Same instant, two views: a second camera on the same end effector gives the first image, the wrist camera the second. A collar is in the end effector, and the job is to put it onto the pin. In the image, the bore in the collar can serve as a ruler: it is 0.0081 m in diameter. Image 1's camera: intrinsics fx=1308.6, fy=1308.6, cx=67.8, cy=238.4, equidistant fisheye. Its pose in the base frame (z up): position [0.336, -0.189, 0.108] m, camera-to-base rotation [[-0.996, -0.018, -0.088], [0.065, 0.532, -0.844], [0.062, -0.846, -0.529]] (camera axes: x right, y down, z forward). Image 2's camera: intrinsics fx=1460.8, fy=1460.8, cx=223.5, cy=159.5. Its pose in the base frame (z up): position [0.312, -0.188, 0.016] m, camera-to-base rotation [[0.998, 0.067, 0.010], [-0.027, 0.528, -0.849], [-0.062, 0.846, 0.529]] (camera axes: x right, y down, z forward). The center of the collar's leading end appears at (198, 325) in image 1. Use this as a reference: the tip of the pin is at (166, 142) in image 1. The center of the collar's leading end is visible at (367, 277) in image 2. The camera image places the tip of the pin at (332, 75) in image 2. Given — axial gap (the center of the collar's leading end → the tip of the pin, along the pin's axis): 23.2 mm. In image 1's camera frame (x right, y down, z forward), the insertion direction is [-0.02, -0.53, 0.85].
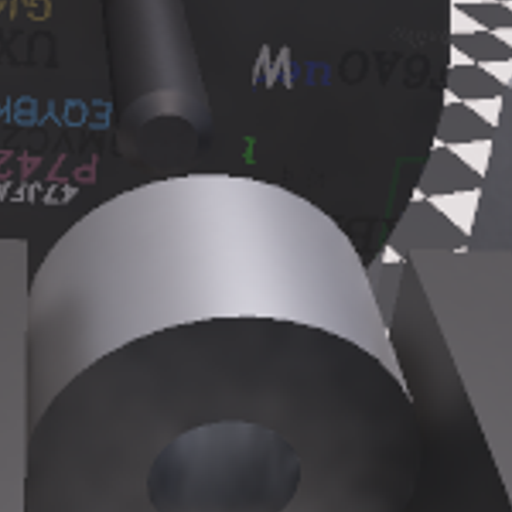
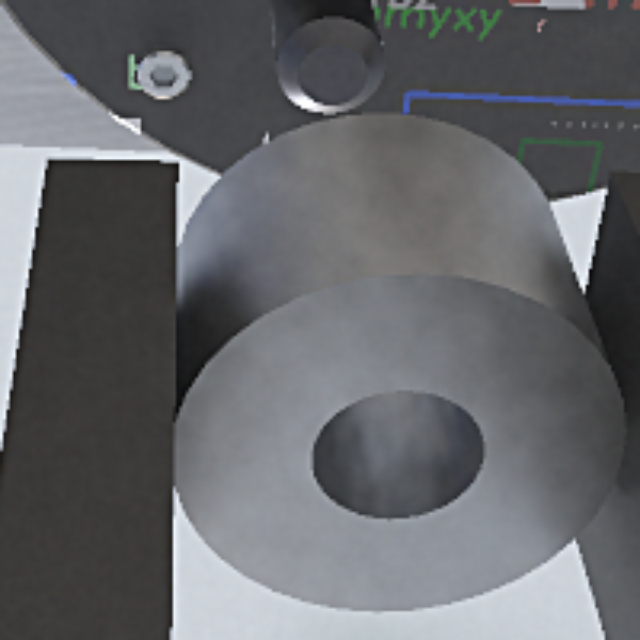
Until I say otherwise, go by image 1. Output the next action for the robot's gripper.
It's lined up and straight, so guide it straight on.
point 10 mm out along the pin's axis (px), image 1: (178, 210)
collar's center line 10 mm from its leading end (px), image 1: (216, 432)
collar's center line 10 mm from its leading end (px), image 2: (388, 400)
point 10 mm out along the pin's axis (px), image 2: (345, 153)
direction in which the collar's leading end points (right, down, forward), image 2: [-0.02, -0.53, 0.85]
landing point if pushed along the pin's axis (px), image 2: (332, 73)
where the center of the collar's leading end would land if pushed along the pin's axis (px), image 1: (166, 144)
